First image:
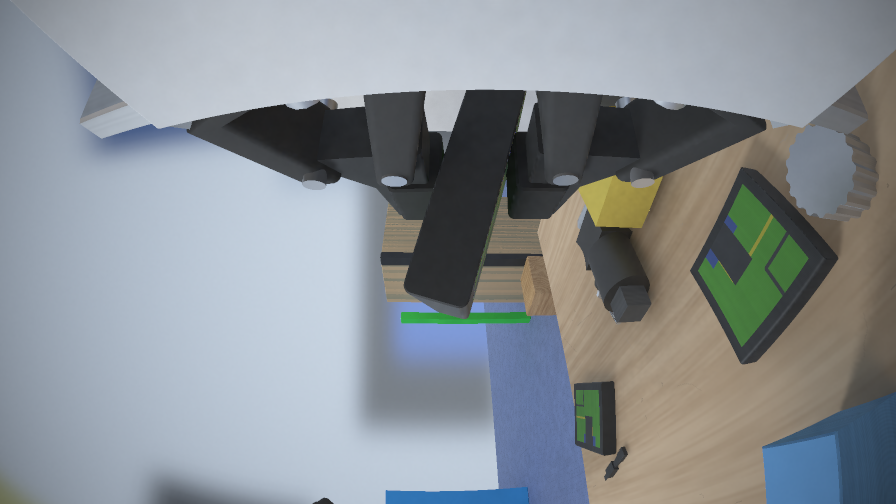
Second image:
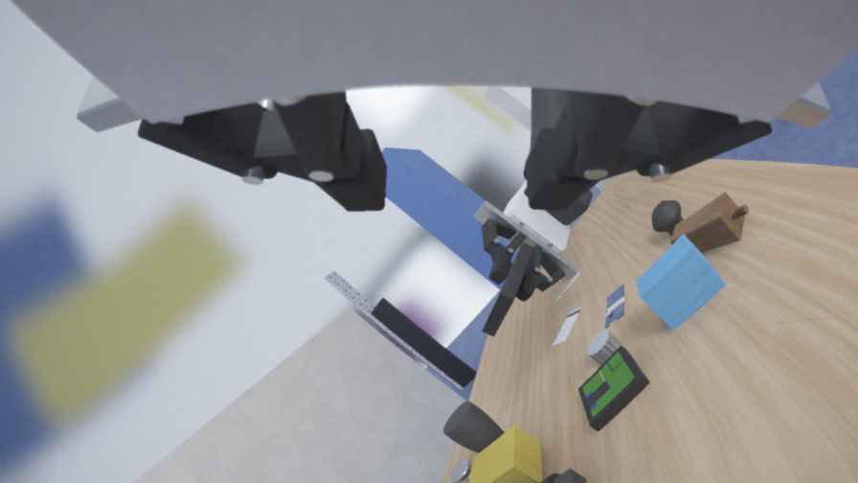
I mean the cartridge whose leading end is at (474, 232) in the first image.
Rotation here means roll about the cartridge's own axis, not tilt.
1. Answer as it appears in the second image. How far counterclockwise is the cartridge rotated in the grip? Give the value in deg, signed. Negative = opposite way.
+15.9

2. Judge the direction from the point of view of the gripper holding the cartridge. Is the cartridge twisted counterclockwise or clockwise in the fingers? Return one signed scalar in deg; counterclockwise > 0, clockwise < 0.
-15.9

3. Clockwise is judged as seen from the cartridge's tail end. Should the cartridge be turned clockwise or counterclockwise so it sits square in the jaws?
Counterclockwise
